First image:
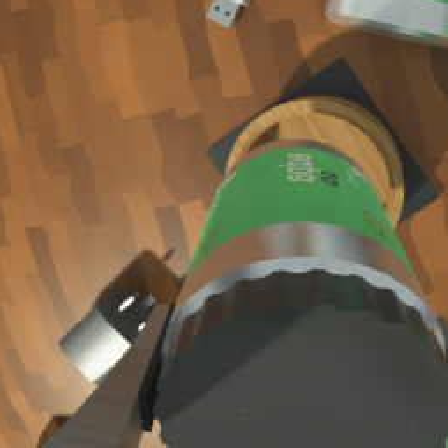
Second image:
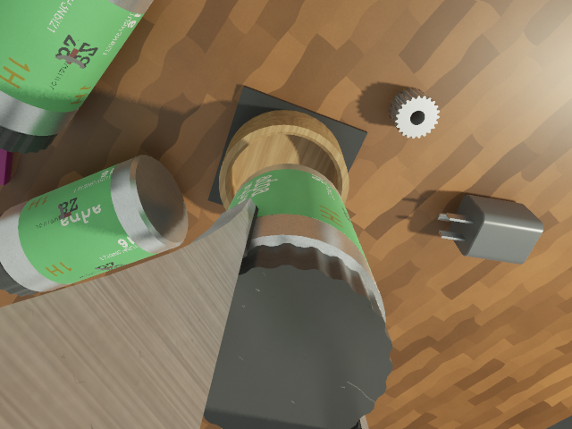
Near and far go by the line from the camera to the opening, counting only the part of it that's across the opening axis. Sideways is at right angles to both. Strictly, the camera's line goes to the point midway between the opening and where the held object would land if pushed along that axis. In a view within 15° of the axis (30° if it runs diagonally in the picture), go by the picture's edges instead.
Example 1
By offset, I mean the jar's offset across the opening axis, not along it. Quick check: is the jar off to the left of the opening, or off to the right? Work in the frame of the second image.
It's off to the right.

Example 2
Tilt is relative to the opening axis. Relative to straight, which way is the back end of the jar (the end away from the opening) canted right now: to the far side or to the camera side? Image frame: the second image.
Camera side
